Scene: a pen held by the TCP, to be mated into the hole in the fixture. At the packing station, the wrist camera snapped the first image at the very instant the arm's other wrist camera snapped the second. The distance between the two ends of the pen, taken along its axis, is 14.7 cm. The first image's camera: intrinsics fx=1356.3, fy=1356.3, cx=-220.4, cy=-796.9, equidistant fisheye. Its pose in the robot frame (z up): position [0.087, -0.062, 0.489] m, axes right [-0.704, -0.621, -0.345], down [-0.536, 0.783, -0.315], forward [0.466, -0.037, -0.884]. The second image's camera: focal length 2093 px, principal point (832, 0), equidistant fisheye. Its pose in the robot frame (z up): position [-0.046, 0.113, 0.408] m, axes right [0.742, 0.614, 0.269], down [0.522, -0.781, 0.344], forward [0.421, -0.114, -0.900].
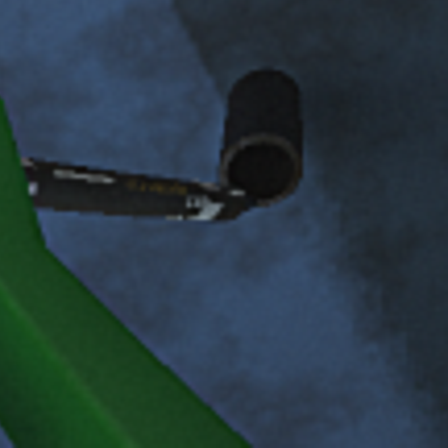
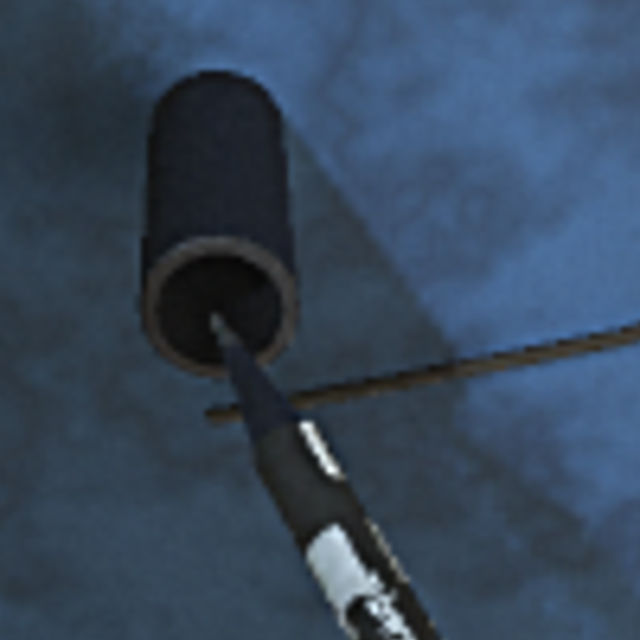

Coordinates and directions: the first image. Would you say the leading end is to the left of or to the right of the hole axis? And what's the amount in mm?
Left, 0.1 mm
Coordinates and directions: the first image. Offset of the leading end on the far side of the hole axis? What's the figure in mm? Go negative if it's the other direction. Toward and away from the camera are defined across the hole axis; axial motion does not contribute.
4.1
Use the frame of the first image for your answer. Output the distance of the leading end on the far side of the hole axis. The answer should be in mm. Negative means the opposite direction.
4.1
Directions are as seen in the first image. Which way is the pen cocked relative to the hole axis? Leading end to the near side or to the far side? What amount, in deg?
Far side, 25 degrees
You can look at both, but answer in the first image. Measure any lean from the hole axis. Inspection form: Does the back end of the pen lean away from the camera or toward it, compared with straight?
The back end leans 25° toward the camera.
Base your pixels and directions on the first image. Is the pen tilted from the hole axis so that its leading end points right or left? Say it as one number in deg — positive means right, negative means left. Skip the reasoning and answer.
19
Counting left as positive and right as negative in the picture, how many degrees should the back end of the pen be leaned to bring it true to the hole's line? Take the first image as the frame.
-19°
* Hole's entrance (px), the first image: (260, 172)
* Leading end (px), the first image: (257, 205)
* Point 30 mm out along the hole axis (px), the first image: (256, 227)
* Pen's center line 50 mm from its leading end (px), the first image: (161, 197)
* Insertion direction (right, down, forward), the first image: [0.34, 0.32, 0.88]
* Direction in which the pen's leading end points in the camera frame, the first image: [0.60, 0.61, 0.52]
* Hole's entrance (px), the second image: (219, 311)
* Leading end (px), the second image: (214, 317)
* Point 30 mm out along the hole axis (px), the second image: (223, 461)
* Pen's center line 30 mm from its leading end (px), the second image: (339, 541)
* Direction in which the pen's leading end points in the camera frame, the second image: [-0.55, -0.63, 0.55]
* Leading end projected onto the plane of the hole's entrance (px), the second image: (214, 277)
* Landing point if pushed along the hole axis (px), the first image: (258, 189)
